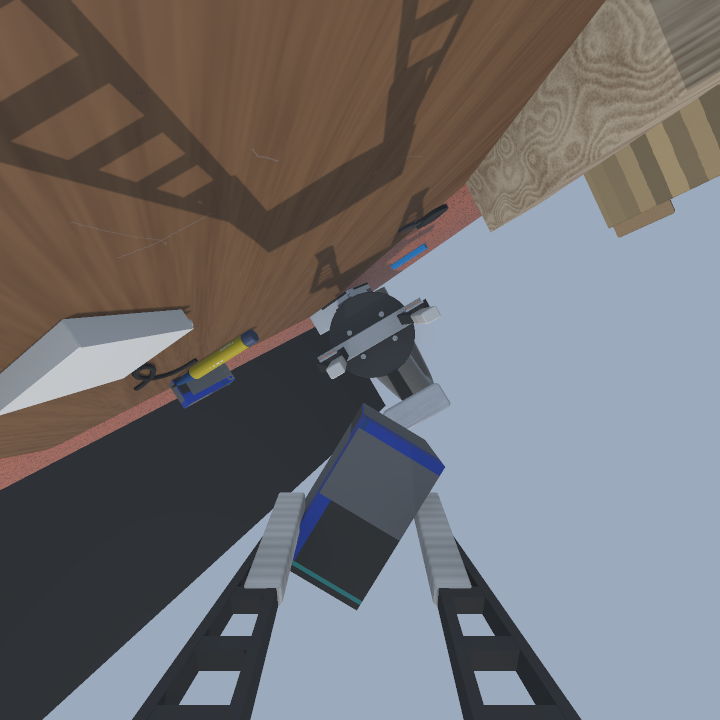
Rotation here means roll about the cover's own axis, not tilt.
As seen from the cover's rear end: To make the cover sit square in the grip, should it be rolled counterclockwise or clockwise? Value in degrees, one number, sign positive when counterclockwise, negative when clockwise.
31

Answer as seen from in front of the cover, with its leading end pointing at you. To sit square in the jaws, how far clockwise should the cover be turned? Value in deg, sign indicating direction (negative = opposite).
31

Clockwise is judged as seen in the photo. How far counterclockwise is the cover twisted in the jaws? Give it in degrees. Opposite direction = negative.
-31

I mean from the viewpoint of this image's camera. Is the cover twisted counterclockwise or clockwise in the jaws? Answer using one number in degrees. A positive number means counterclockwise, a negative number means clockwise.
-31
